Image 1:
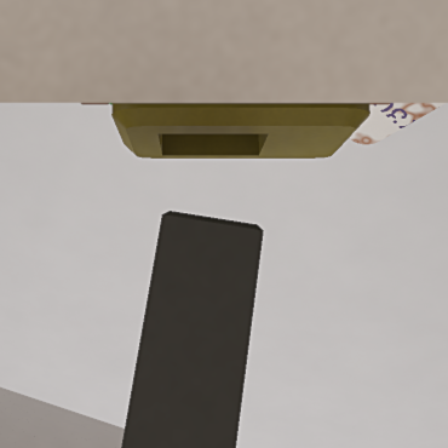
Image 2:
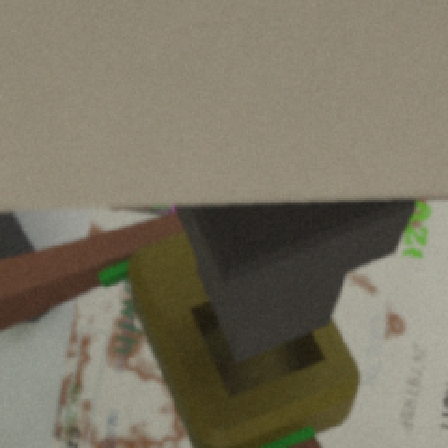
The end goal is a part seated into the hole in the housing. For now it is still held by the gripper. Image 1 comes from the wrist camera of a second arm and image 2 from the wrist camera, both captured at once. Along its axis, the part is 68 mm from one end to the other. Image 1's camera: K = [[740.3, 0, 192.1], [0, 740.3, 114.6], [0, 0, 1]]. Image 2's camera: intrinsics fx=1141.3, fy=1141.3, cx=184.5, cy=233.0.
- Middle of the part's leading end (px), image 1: (212, 225)
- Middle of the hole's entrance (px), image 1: (211, 145)
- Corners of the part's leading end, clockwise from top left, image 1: (169, 210), (257, 224), (250, 239), (171, 227)
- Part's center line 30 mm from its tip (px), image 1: (185, 400)
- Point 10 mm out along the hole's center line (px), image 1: (212, 198)
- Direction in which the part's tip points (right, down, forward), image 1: [0.16, -0.93, 0.33]
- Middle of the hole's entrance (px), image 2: (256, 333)
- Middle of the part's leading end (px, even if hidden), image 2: (262, 299)
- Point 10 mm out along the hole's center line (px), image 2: (259, 311)
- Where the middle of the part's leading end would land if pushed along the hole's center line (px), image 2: (258, 333)
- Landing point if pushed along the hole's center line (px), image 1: (211, 145)
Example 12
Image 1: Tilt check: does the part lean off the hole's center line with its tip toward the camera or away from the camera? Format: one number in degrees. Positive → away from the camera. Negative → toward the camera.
+5
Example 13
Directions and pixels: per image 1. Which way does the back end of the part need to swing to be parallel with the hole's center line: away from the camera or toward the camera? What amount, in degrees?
Away, 5°
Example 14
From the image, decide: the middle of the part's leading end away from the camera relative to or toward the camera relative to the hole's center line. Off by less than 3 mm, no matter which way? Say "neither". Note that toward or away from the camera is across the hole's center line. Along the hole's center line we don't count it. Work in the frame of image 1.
neither
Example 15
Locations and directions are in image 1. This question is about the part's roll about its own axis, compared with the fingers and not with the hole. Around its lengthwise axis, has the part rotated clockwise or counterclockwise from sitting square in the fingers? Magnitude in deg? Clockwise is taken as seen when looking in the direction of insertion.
Counterclockwise, 21°
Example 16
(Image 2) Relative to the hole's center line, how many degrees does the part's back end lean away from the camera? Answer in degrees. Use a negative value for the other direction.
-10
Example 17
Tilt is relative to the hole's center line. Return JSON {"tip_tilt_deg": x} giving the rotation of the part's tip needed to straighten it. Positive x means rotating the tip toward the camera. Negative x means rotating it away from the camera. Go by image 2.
{"tip_tilt_deg": 10}
